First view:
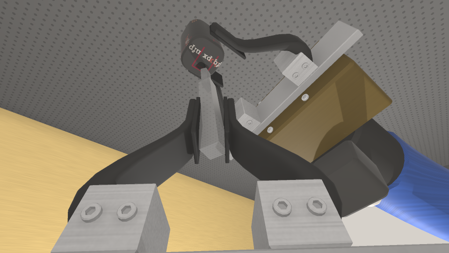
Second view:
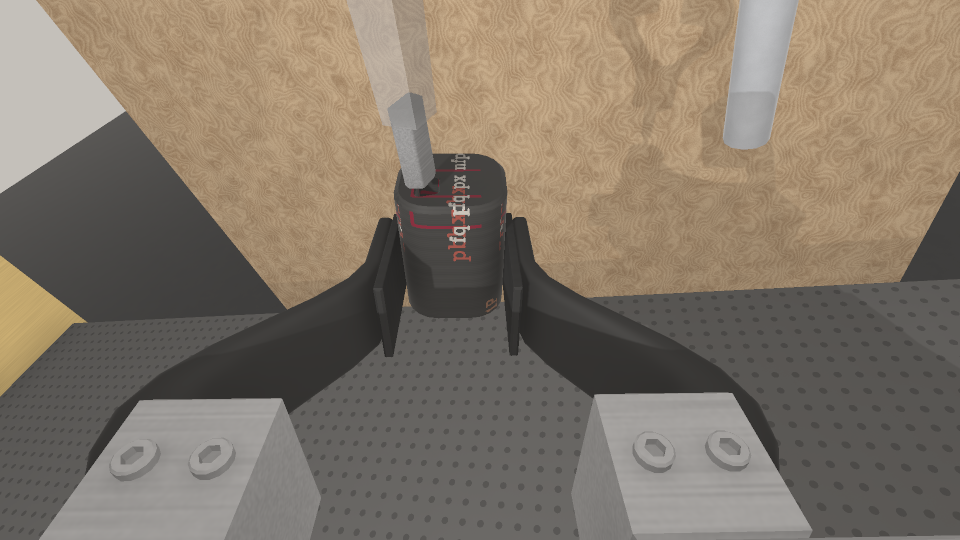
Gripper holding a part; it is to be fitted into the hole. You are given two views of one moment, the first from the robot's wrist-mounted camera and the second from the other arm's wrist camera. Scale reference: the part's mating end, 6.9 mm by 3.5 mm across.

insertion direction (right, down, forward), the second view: [-0.01, 0.74, 0.68]
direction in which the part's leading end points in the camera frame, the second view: [0.09, 0.72, 0.69]
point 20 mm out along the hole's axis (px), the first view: (205, 84)
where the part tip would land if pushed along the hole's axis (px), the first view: (205, 69)

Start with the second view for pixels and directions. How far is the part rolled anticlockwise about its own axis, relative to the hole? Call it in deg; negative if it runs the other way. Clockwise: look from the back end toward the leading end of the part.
-26

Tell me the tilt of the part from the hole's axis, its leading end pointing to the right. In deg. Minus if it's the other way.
5
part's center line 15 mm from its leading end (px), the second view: (406, 103)

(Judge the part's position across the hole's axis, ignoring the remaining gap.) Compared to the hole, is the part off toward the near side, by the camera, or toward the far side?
Toward the near side, 2.3 mm.

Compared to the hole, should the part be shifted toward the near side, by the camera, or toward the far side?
Toward the far side, 2.3 mm.
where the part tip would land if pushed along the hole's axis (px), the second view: (423, 191)
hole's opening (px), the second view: (427, 184)
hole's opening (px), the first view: (202, 66)
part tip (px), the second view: (422, 180)
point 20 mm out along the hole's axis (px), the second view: (418, 81)
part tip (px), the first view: (205, 71)

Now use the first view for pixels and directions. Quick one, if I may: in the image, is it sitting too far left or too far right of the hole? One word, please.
right

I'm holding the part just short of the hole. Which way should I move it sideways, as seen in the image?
Left.
